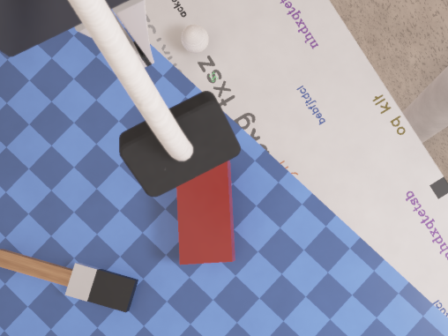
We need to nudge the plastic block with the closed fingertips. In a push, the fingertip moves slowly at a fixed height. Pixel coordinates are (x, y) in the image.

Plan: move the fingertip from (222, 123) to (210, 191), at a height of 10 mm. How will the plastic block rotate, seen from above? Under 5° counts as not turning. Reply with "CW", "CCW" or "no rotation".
no rotation
